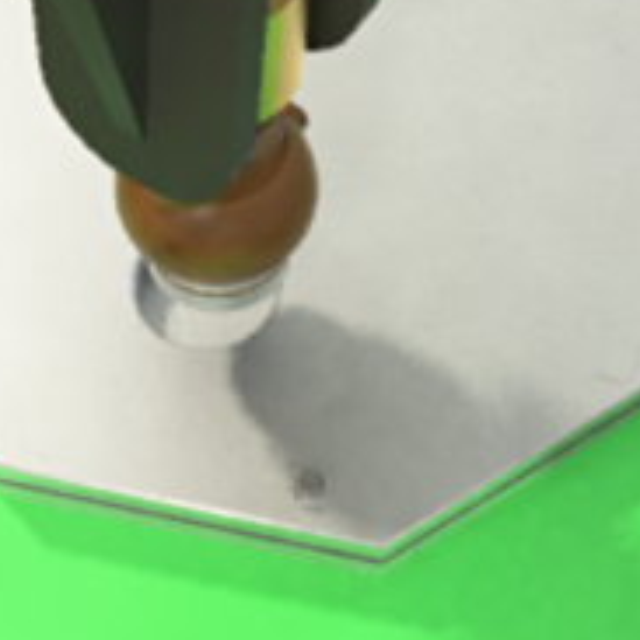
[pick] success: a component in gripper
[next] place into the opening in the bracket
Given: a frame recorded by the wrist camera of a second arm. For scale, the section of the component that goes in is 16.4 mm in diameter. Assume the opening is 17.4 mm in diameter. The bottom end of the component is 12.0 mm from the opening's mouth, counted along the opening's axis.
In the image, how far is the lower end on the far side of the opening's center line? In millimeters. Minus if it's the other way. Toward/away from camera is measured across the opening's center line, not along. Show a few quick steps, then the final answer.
Lower end at (220, 255), opening at (206, 280)
Gap along the axis ≈ 12.0 mm
Pushed straight in, it lands at (224, 304)
Its miss has a component of 25.0 px to the near side
Scale that way ≈ 7.39 px/mm
Offset = 25.0 / 7.39 = 3.4 mm
Final answer: -3.4
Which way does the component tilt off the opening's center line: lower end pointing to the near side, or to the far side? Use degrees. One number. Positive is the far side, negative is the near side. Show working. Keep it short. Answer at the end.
If it were straight, the component would be seen about 29° from end-on
It's seen about 35° from end-on
Its top leans 35 - 29 = 6° to the far side, so its lower end points to the near side
Final answer: -6
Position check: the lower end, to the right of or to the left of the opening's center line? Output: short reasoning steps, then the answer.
Lower end at (220, 255), opening at (206, 280)
Gap along the axis ≈ 12.0 mm
Pushed straight in, it lands at (224, 304)
Its miss has a component of 16.0 px right
Scale that way ≈ 8.38 px/mm
Offset = 16.0 / 8.38 = 1.9 mm
Final answer: Right
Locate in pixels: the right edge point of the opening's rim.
(278, 273)
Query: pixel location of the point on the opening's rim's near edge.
(212, 345)
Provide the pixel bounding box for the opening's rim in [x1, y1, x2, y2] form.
[133, 218, 278, 345]
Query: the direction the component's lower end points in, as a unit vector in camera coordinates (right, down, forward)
[-0.02, 0.56, 0.83]
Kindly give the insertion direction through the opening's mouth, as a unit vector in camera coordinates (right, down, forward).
[-0.01, 0.48, 0.88]
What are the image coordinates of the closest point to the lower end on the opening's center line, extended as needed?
(201, 231)
